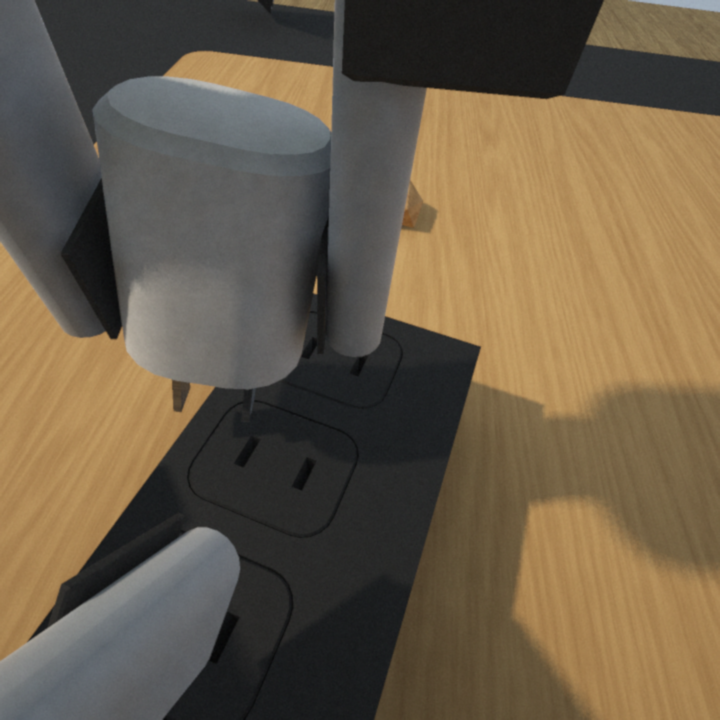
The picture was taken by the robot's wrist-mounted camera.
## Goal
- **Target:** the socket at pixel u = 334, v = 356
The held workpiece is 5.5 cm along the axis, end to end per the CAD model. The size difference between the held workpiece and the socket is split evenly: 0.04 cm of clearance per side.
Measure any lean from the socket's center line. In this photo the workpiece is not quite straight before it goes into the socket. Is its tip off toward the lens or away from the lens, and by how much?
Toward the lens, 5°

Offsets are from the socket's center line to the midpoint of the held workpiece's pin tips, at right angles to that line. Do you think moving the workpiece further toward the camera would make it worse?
Yes

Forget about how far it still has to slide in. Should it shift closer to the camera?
No

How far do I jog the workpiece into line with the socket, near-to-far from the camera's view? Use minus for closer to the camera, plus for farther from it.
+17.6 mm

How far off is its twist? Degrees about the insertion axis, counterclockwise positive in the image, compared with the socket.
+19

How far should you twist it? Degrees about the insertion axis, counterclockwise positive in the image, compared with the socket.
-19

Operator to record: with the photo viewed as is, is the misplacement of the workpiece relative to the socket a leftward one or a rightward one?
Leftward

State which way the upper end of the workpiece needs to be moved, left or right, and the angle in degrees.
Left, 9 degrees

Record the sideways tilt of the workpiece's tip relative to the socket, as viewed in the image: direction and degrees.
Left, 9°
